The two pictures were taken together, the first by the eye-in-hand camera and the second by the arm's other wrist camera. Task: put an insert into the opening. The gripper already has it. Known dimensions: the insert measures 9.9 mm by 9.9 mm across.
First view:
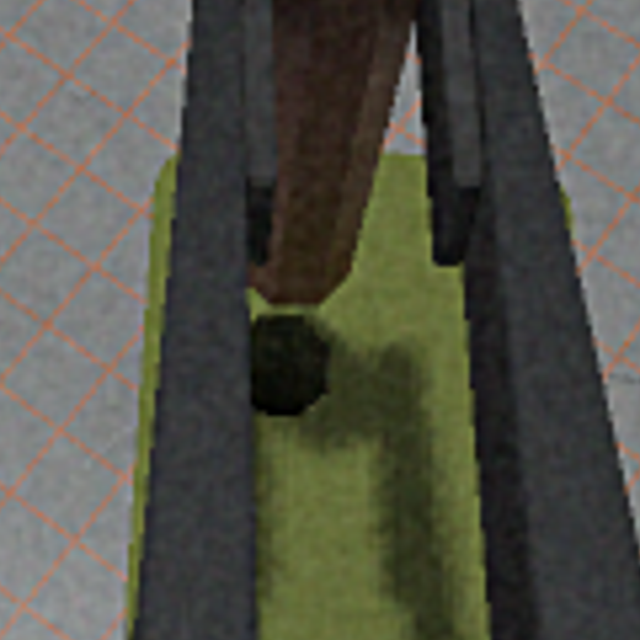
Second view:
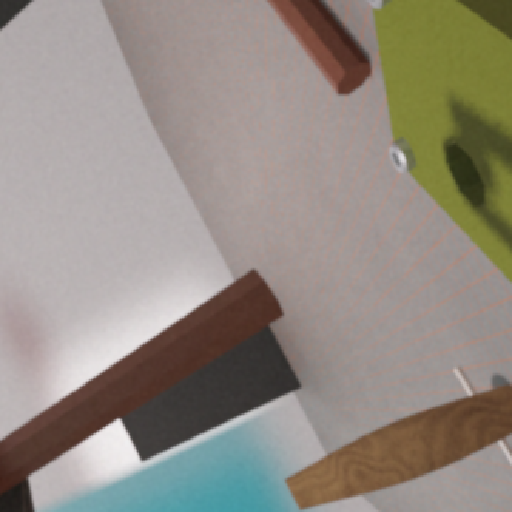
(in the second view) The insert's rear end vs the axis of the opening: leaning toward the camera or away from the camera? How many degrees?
Toward, 4°
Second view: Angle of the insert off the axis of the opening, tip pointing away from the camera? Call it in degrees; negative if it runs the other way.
4
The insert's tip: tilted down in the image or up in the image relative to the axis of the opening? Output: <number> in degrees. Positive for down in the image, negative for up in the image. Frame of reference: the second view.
-5
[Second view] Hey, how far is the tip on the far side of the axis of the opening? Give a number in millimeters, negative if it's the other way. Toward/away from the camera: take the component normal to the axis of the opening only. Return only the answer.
0
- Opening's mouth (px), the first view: (278, 364)
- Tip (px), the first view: (293, 254)
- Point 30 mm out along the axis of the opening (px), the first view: (297, 245)
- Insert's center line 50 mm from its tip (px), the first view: (330, 39)
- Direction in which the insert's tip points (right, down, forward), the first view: [0.02, 0.36, 0.93]
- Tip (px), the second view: (267, 292)
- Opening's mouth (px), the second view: (464, 176)
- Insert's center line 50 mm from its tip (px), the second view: (35, 444)
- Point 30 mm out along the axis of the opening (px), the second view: (266, 287)
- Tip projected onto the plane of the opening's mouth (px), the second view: (468, 181)
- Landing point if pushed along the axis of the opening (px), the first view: (275, 373)
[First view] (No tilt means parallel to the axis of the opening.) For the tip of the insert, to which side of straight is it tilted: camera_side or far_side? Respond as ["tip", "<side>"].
["tip", "far_side"]
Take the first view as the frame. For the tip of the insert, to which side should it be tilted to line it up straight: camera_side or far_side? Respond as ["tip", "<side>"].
["tip", "camera_side"]
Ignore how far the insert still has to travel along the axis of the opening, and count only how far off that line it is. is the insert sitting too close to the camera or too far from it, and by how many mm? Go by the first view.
too close to the camera, 1 mm
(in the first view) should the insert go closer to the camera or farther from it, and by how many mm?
farther from the camera, 1 mm
